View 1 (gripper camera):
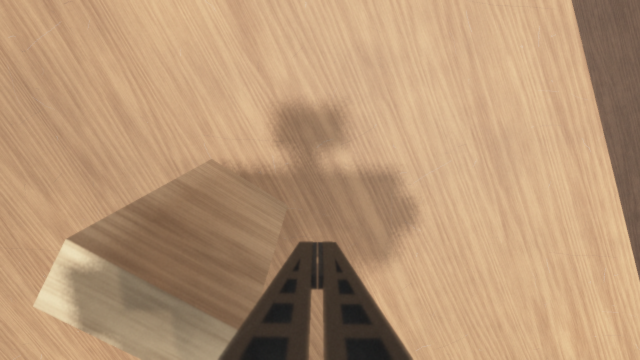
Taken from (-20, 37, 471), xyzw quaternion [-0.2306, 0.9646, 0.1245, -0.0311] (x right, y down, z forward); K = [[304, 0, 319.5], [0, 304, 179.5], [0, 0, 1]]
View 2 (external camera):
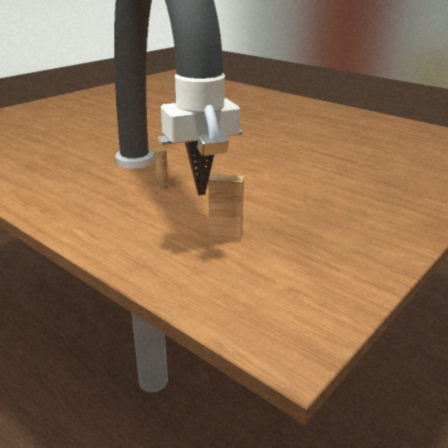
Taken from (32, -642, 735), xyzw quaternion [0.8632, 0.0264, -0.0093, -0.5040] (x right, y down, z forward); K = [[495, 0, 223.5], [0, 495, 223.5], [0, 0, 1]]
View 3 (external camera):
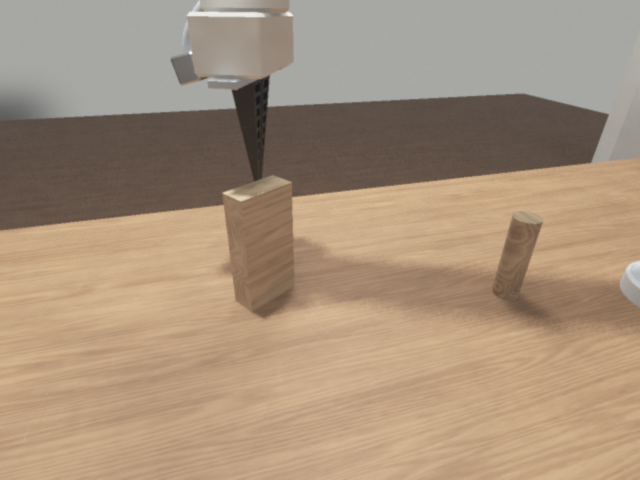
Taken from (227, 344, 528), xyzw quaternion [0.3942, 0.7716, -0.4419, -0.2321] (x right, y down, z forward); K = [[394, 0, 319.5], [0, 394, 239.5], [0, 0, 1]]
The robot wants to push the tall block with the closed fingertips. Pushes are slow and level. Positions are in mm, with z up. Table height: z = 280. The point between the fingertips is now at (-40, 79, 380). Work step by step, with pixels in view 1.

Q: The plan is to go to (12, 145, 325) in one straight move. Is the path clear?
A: Path of the gripper's tip: (317, 248) to (174, 259)
Height above the table: 100 mm to 45 mm
After 27 mm, a finger hits the tall block at (207, 315).
Answer: No.
